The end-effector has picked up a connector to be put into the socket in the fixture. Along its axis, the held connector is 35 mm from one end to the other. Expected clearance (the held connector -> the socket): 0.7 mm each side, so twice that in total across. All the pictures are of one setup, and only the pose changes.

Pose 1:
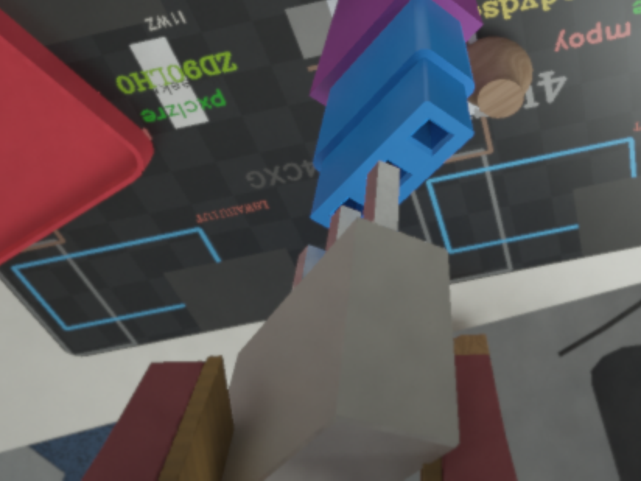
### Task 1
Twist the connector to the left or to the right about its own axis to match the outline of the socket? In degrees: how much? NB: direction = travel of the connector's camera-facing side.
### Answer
Right, 8 deg

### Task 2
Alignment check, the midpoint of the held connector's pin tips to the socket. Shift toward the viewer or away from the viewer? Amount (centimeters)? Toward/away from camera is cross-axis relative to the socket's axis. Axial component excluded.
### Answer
Away, 0.36 cm

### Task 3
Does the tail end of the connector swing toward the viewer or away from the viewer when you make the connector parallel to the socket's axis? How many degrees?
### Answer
Toward, 6 deg

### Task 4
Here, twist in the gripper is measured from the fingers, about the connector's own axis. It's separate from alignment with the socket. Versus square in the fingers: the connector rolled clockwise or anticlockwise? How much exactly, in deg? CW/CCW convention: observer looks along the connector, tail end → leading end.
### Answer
Clockwise, 32 deg

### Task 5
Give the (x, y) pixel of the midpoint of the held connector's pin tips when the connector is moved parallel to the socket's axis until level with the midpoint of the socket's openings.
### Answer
[353, 159]

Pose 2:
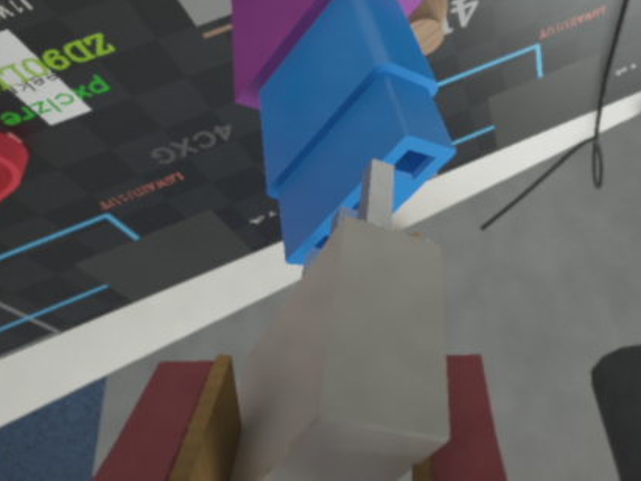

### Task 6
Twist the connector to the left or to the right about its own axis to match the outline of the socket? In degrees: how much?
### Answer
Right, 12 deg

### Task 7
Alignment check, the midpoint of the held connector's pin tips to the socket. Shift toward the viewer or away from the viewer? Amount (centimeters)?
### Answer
Away, 0.53 cm

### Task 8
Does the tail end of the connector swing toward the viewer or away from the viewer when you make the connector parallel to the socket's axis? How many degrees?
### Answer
Away, 7 deg

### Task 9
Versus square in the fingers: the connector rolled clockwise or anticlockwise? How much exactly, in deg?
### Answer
Clockwise, 27 deg

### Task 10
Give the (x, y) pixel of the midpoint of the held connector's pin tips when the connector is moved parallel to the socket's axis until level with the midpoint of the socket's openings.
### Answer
[342, 198]
